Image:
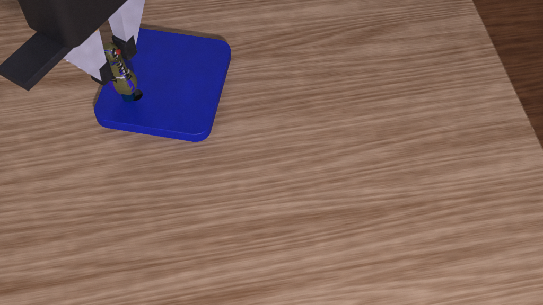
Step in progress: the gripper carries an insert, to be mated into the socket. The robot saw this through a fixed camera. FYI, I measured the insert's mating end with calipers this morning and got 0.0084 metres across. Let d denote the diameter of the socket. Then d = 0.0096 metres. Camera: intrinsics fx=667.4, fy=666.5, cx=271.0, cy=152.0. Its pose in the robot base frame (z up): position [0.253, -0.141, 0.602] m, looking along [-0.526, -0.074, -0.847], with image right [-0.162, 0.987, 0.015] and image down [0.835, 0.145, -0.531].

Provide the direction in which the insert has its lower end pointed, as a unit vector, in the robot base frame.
[0.04, 0.12, -0.99]
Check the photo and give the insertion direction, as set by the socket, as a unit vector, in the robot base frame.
[0.00, 0.00, -1.00]
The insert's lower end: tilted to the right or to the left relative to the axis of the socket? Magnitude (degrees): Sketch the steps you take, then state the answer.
Lower end at (129, 97)
30 mm back along its center line: (115, 65)
If it were straight, that would be at (121, 67)
The difference has a component of 4.7 px to the left
At about 1.67 px/mm, that's 4.7 / 1.67 = 2.8 mm
Its top leans asin(2.8 / 30) = 5° that way, so its lower end points to the right
Final answer: Right, 5°
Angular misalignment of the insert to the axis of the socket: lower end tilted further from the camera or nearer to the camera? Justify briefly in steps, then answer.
Lower end at (129, 97)
30 mm back along its center line: (115, 65)
If it were straight, that would be at (121, 67)
The difference has a component of 3.3 px further from the camera
At about 1.26 px/mm, that's 3.3 / 1.26 = 2.6 mm
Its top leans asin(2.6 / 30) = 5° that way, so its lower end points nearer to the camera
Final answer: Nearer
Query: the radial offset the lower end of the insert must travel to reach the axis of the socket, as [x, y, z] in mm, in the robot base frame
[-3.1, 2.9, 0.0]
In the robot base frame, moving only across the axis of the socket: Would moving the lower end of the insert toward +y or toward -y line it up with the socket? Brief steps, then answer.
Move to the right ≈ 4.0 mm, along [-0.46, 0.89, 0.00]
Move further from the camera ≈ 1.5 mm, along [-0.89, -0.46, 0.00]
y: 4.0 × 0.89 + 1.5 × -0.46 = 2.9 mm
Final answer: +y
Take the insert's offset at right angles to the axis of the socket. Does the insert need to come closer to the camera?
No.
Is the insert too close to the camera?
Yes.
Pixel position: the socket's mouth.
(134, 94)
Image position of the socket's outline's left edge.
(127, 96)
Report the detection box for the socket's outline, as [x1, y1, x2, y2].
[127, 88, 142, 100]
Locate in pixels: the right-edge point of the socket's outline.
(142, 93)
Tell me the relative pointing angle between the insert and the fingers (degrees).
7°
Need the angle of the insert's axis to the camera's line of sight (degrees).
44°
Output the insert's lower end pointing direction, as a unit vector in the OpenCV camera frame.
[0.10, 0.57, 0.81]
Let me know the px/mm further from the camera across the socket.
1.2
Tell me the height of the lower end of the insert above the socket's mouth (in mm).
0.7 mm
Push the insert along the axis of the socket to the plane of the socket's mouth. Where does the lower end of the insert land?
(129, 98)
